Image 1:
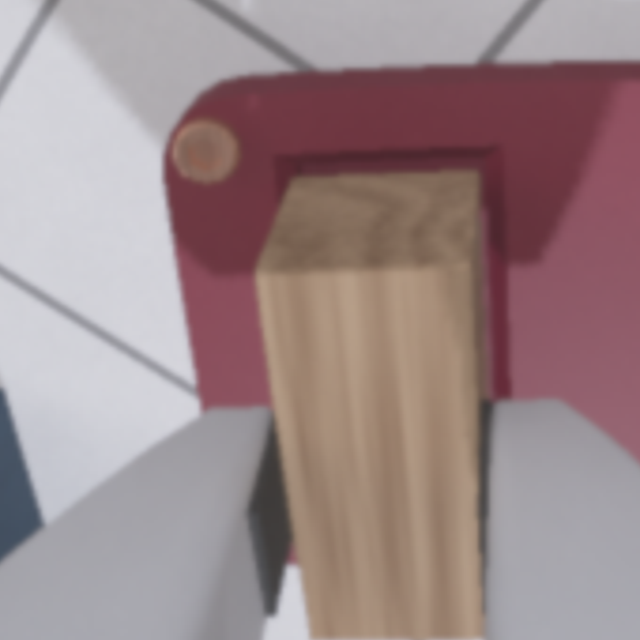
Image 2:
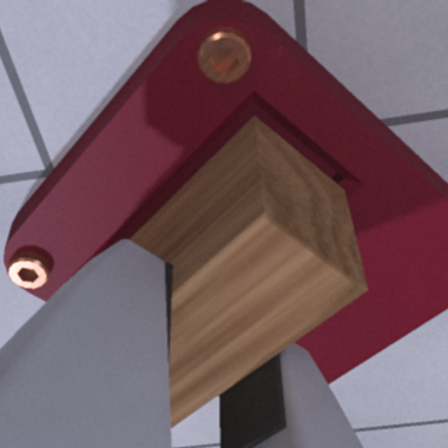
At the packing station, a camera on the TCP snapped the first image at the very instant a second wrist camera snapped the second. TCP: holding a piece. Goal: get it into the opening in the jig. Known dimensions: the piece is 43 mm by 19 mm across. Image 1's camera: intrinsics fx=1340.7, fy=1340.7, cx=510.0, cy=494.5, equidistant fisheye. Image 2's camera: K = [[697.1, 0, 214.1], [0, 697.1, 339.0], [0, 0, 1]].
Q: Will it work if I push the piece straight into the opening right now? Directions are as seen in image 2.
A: Yes. It's lined up and straight, so slide it straight in.
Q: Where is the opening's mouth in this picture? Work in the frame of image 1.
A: (402,353)
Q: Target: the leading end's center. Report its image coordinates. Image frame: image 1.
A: (399,356)
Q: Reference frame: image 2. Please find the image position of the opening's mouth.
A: (204,237)
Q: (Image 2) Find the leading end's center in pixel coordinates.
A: (204,240)
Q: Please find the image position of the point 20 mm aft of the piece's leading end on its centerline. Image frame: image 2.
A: (205,331)
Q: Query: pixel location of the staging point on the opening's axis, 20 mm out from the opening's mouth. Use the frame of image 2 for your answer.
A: (205,327)
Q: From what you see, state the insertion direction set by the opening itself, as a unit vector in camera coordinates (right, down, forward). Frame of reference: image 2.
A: [-0.02, -0.74, 0.67]
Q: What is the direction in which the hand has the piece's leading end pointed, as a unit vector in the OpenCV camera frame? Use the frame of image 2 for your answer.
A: [-0.01, -0.74, 0.67]
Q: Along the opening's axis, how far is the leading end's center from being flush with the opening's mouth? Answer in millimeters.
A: 1.1 mm
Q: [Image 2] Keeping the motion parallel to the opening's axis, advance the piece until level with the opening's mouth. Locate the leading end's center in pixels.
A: (204,236)
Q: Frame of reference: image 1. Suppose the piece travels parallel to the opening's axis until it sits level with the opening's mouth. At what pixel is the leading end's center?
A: (400,352)
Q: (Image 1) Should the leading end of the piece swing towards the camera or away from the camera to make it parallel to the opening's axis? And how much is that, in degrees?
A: 0°
